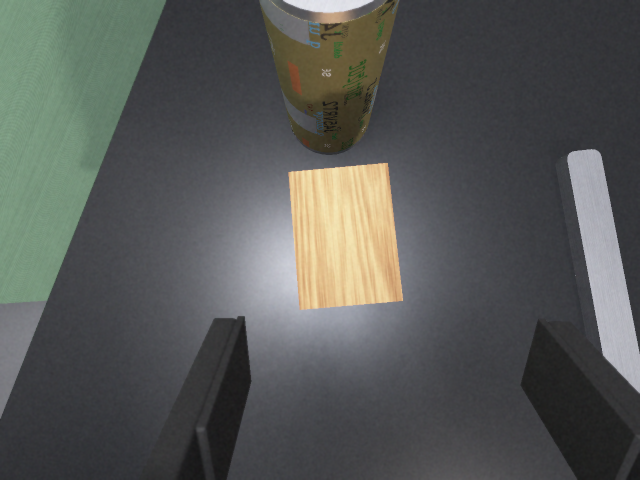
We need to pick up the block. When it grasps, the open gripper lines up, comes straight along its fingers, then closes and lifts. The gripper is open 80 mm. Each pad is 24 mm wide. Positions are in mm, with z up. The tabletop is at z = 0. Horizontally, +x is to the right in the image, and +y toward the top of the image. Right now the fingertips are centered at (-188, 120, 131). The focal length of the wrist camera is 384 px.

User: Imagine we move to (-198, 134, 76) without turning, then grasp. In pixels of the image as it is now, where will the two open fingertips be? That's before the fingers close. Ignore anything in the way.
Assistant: (253, 293) and (437, 295)

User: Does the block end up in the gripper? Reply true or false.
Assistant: false

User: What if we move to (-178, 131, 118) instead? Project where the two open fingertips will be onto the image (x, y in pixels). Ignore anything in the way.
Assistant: (290, 306) and (539, 308)

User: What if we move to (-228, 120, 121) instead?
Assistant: (131, 343) and (385, 346)

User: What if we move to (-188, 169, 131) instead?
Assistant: (251, 183) and (518, 183)

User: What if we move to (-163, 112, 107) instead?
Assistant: (336, 360) and (570, 362)

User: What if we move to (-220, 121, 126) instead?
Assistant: (148, 340) and (414, 343)

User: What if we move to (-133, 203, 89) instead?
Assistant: (405, 127) and (600, 126)

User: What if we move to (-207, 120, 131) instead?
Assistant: (185, 349) and (462, 352)
